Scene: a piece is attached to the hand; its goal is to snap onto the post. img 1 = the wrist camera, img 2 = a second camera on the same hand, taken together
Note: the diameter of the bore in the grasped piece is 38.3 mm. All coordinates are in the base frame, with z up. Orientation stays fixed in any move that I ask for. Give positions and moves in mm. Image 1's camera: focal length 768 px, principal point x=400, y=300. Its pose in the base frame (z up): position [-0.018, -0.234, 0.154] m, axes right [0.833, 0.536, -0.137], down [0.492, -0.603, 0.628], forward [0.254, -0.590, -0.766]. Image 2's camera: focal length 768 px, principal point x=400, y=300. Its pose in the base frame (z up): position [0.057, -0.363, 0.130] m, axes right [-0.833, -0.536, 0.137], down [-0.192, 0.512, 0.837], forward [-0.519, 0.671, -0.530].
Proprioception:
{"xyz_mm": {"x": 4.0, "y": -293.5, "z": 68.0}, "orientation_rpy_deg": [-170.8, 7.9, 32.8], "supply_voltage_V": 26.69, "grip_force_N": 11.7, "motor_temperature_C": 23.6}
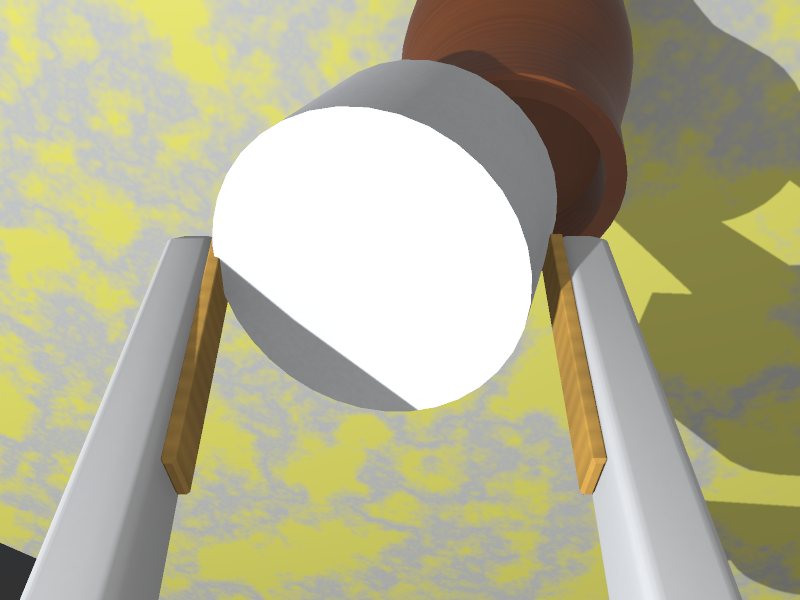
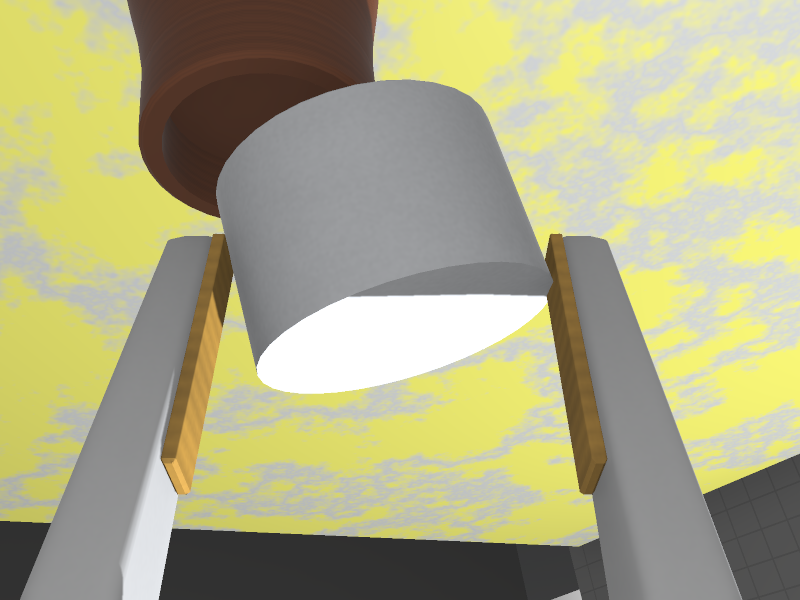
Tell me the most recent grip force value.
11.7 N
